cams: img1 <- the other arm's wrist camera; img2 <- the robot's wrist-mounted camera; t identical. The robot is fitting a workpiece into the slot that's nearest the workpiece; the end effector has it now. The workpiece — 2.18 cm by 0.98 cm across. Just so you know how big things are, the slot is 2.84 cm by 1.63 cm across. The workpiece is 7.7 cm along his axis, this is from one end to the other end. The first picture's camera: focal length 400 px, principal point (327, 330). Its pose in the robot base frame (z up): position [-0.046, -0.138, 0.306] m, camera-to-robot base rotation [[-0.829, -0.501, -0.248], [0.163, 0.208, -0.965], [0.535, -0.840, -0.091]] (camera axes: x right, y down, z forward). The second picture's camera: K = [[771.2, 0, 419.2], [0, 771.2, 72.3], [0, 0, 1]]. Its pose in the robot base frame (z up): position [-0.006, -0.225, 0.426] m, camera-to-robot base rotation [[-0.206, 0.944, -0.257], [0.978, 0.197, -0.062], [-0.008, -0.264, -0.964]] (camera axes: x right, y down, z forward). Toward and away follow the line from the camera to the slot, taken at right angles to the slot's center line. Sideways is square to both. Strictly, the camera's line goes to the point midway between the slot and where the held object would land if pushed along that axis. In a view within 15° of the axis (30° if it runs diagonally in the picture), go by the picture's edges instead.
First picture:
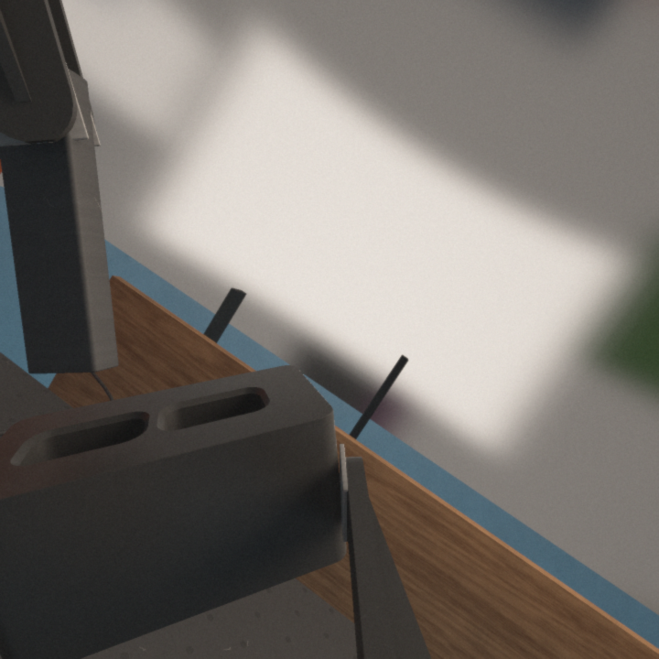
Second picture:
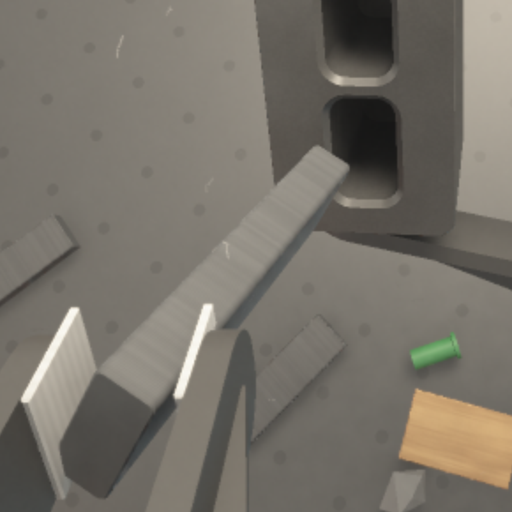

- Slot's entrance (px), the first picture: (85, 435)
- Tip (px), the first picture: (74, 369)
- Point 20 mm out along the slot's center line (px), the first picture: (66, 365)
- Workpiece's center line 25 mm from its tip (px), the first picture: (63, 279)
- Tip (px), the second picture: (313, 190)
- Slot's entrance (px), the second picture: (363, 153)
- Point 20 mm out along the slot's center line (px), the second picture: (348, 196)
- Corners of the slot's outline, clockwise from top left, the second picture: (326, 100), (394, 101), (398, 203), (334, 201)
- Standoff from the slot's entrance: 16.1 mm
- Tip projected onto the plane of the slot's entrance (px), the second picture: (327, 155)
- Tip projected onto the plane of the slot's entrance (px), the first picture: (88, 422)
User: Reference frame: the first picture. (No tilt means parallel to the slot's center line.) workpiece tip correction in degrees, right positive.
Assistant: 7
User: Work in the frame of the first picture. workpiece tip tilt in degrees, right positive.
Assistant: -7
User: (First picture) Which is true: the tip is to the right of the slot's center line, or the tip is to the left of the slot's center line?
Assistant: Right
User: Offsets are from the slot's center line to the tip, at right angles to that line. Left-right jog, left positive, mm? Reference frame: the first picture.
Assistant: 1.5 mm
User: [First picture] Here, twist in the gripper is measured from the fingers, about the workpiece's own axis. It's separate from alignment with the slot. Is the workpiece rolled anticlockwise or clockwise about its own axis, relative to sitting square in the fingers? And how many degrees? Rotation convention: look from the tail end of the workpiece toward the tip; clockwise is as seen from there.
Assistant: 31 degrees clockwise
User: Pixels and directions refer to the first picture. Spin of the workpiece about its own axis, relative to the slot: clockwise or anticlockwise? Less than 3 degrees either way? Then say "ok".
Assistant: Clockwise
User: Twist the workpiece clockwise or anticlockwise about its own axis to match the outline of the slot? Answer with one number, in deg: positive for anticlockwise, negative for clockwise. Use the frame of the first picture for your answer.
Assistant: 30
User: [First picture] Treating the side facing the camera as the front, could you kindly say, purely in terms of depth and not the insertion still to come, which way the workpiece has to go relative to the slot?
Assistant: Toward the front
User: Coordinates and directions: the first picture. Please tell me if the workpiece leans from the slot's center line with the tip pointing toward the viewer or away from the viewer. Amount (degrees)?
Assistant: 7 degrees toward
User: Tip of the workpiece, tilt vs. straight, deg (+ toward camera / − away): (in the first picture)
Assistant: 7°
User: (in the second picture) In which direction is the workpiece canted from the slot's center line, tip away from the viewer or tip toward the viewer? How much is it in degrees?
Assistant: 1 degree away
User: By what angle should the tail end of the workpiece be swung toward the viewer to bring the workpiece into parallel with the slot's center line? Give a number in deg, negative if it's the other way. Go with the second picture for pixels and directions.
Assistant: -1
